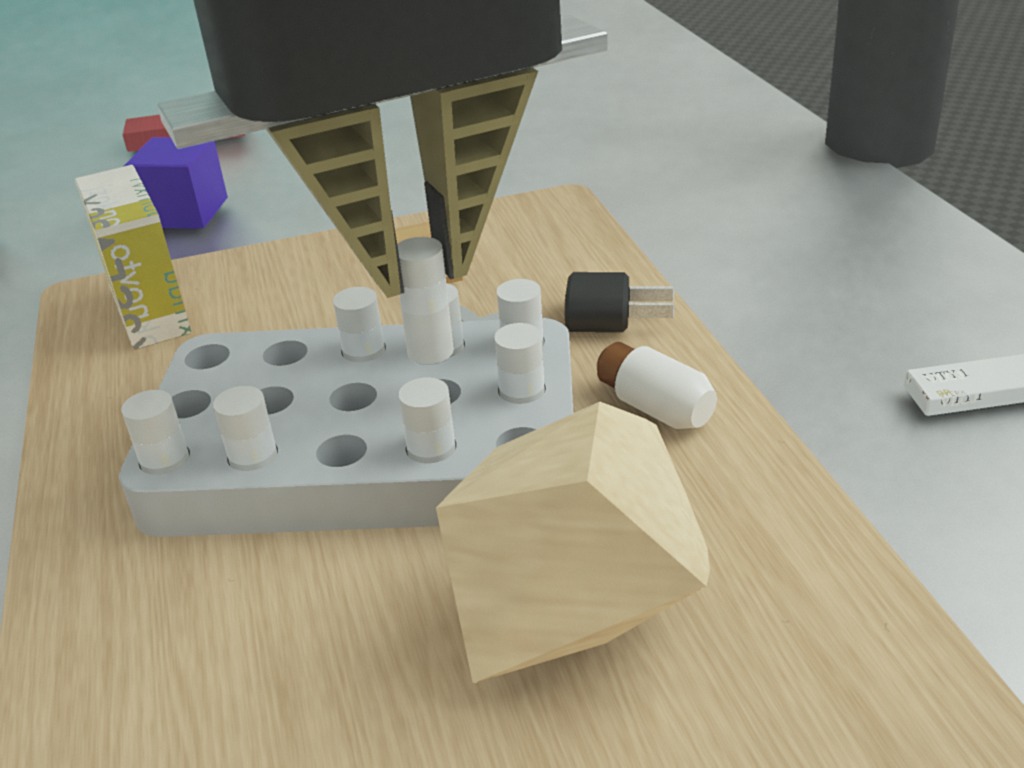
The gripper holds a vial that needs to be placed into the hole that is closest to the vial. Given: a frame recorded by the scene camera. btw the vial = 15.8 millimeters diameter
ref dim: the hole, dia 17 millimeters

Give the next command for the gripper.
It's lined up and straight, so push it straight in.
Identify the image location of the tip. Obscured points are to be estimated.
[430, 353]
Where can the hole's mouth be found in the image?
[437, 392]
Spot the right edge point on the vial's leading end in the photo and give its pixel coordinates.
[451, 350]
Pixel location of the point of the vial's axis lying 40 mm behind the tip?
[417, 250]
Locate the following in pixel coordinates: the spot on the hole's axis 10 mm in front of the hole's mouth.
[434, 369]
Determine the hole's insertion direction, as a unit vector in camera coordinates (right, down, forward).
[0.06, 0.81, 0.59]
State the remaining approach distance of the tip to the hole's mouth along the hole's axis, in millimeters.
17.0 mm
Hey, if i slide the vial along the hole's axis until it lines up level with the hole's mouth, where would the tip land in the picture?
[435, 393]
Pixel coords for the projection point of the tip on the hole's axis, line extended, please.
[432, 353]
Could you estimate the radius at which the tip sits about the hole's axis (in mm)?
0.4 mm
